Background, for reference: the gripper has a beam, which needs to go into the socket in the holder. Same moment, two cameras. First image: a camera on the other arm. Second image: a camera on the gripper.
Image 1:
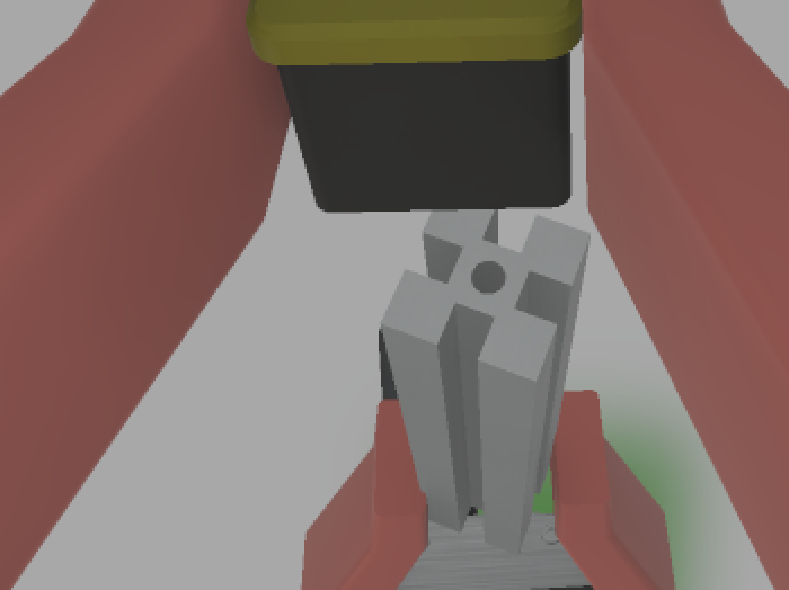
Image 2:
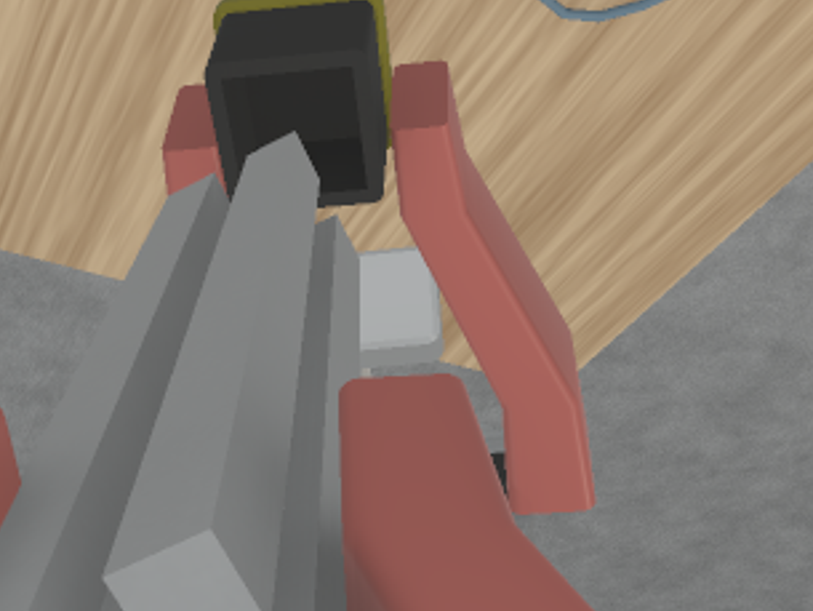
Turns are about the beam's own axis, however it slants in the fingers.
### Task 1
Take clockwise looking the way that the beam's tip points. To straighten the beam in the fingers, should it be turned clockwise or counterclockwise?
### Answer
Clockwise
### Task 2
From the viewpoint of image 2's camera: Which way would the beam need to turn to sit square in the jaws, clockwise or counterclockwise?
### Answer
Clockwise
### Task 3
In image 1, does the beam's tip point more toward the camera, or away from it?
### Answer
Toward
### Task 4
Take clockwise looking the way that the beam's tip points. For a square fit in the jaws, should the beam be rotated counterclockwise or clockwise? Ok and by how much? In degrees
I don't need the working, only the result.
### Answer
23 degrees clockwise
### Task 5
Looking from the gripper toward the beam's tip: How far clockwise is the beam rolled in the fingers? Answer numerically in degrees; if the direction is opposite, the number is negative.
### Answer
-23
